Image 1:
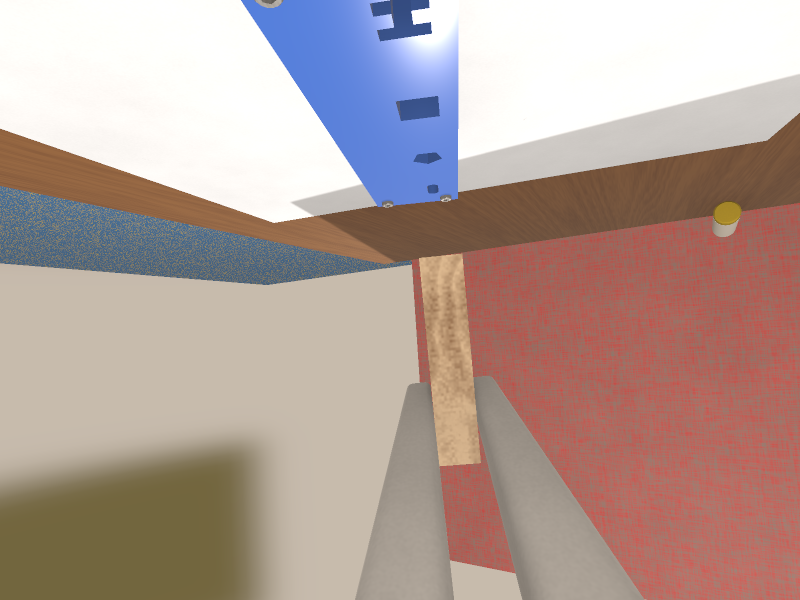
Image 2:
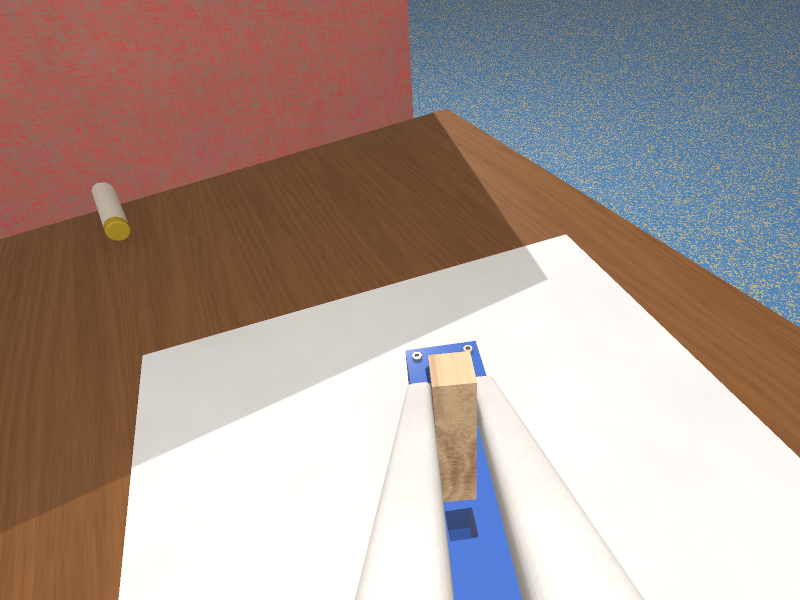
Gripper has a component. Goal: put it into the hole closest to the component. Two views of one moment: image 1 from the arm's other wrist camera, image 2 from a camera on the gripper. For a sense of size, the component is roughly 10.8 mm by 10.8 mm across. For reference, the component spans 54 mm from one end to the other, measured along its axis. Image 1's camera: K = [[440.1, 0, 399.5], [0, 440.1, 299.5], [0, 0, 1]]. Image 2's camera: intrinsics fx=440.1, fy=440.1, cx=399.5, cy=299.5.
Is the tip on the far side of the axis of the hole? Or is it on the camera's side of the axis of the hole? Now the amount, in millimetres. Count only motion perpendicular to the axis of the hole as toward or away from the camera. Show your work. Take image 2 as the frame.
Image 2: tip at (456, 484), hole at (461, 524)
Image 1: tip at (439, 256), hole at (418, 109)
Let g be the gap along the axis, d the offset away from image 2's camera, and s the offset to the right in image 2
s ≈ -2.6 mm
In image 2 it looks 11.1 mm out along the axis: 0.31 g + 0.95 d + 0.02 s = 11.1
In image 1 it looks 35.7 mm out along the axis: 0.89 g + 0.44 d - 0.11 s = 35.7
Solving: g = 40.5 mm, d = -1.5 mm
Answer: camera's side, 1.5 mm
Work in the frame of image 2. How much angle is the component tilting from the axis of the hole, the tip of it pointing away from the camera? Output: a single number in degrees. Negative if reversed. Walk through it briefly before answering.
If it were straight, the component would be seen about 22° from end-on
It's seen about 30° from end-on
Its tail end leans 30 - 22 = 8° away from the camera, so its tip points towards the camera
Answer: -8
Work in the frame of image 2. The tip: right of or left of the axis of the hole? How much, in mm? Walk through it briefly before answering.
Tip at (456, 484), hole at (461, 524)
Gap along the axis ≈ 40.5 mm
Pushed straight in, it lands at (454, 526)
Its miss has a component of 6.7 px left
Scale that way ≈ 2.62 px/mm
Offset = 6.7 / 2.62 = 2.6 mm
Answer: left, 2.6 mm
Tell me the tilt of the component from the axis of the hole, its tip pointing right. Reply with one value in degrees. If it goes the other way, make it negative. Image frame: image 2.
3
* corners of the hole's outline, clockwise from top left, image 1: (395, 101), (438, 95), (439, 116), (400, 121)
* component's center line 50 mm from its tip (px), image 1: (456, 441)
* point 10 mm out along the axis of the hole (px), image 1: (421, 145)
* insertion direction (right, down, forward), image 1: [-0.06, -1.00, 0.07]
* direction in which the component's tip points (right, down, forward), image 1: [-0.10, -0.99, -0.07]
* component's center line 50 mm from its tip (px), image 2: (452, 378)
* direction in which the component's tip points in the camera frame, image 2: [0.10, 0.79, 0.61]
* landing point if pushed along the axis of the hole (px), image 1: (428, 106)
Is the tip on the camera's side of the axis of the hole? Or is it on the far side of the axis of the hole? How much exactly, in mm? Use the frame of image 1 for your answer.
camera's side, 0.6 mm
